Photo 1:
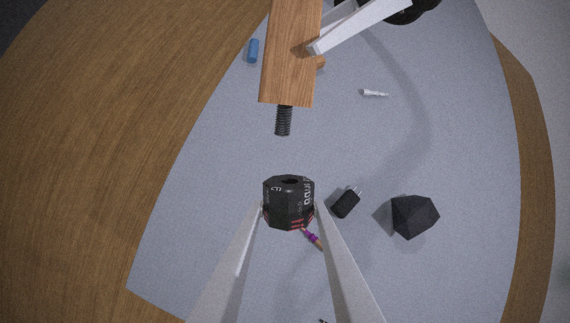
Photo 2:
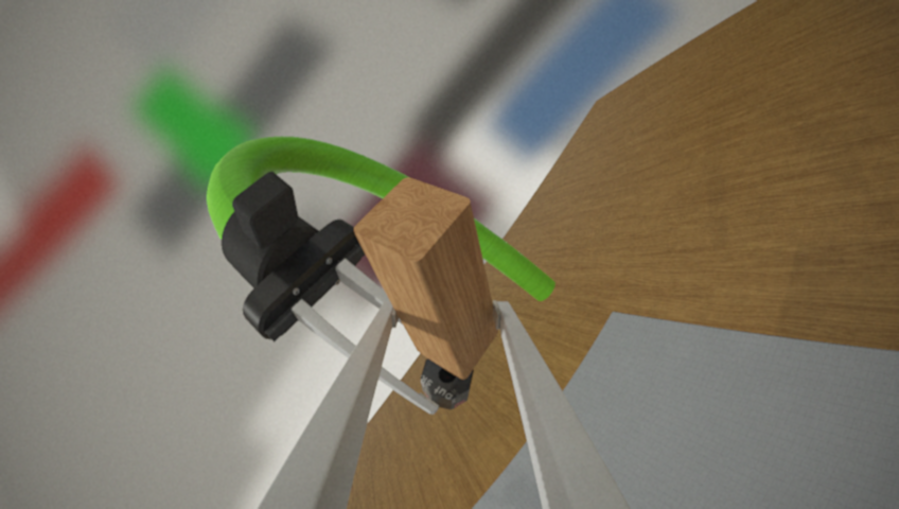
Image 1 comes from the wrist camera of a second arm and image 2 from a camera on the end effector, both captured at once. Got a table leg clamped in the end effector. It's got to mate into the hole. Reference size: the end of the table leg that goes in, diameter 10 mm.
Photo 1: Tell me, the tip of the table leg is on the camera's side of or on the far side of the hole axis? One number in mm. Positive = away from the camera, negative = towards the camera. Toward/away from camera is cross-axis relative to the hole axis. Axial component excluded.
7
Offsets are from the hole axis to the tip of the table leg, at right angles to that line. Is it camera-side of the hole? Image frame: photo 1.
No.
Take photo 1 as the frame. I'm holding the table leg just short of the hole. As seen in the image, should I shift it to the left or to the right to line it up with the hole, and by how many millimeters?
To the right, 5 mm
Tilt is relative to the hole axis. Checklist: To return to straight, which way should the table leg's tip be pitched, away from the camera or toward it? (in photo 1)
The tip should be pitched 9° toward the camera.
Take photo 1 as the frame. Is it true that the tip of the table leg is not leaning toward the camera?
Yes
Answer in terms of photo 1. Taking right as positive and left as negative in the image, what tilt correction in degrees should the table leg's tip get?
6°
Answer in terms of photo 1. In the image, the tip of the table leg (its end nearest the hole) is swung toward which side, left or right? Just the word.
left
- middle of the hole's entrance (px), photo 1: [289, 181]
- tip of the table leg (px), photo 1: [281, 134]
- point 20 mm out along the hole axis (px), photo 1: [289, 149]
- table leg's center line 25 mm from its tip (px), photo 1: [286, 94]
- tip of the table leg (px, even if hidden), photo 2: [463, 356]
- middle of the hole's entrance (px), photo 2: [447, 374]
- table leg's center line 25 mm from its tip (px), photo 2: [455, 336]
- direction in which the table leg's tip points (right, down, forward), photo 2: [0.17, 0.61, 0.77]
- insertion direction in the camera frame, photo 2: [-0.01, 0.62, 0.78]
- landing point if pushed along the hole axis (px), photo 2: [461, 374]
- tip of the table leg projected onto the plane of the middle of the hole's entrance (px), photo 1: [281, 177]
